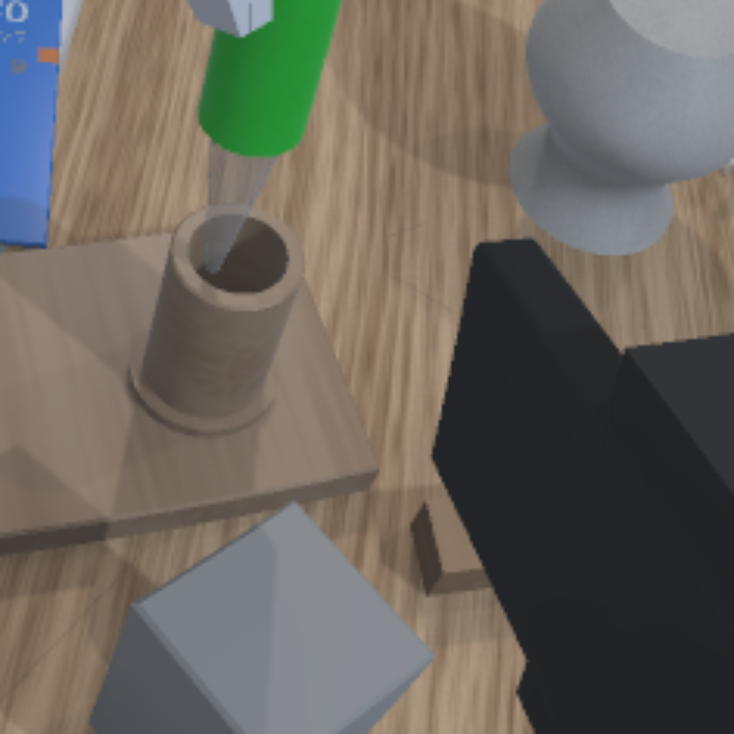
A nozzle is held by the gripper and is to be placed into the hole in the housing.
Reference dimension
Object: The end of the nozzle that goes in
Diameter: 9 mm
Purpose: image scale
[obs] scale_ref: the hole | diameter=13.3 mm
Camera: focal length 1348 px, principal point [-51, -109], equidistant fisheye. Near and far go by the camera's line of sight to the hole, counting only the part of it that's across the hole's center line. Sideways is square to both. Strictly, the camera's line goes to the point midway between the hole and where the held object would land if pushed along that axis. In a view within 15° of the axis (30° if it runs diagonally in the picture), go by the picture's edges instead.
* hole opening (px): [238, 253]
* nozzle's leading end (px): [211, 267]
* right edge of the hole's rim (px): [287, 265]
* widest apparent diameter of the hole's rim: 102 px
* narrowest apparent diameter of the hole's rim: 78 px
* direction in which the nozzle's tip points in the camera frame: [-0.04, 0.82, 0.57]
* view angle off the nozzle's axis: 41°
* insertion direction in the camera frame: [-0.02, 0.80, 0.60]
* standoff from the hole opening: 1.3 mm
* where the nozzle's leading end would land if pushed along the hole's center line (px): [210, 273]
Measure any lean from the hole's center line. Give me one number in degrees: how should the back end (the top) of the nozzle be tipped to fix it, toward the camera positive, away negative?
+2°
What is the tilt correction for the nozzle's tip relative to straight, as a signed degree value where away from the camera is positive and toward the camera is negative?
+2°
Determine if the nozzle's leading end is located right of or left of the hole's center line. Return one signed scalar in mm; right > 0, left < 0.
-2.8
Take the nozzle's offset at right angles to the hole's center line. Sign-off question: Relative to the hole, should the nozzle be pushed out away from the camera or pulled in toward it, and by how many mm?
Out away from the camera, 4.4 mm
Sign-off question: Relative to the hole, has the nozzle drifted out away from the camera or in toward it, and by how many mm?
In toward the camera, 4.4 mm
